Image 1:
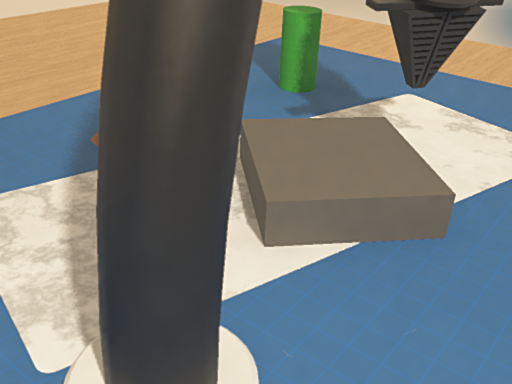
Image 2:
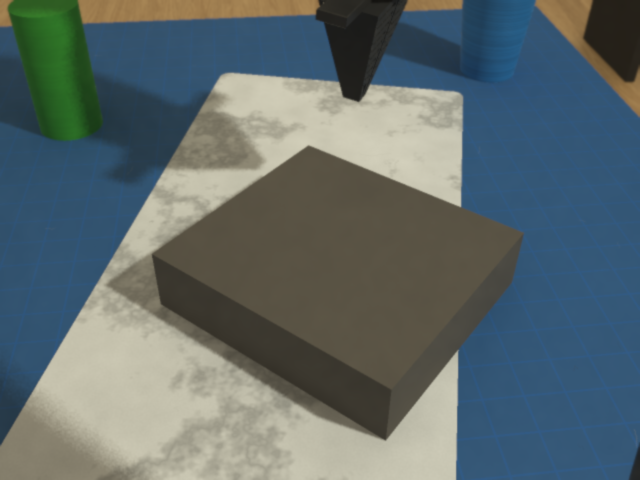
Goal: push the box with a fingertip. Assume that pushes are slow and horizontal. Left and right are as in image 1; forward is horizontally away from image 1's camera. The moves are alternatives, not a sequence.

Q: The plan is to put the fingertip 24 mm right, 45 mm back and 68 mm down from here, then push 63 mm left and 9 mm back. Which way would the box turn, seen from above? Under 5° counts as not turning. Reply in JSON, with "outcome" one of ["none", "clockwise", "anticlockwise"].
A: {"outcome": "none"}

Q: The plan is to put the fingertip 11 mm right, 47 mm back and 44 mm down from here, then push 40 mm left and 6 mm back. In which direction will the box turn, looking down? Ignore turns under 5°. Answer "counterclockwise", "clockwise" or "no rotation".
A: no rotation

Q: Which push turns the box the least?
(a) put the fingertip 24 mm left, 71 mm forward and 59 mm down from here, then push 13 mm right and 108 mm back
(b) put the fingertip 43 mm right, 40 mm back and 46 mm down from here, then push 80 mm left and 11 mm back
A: (b)
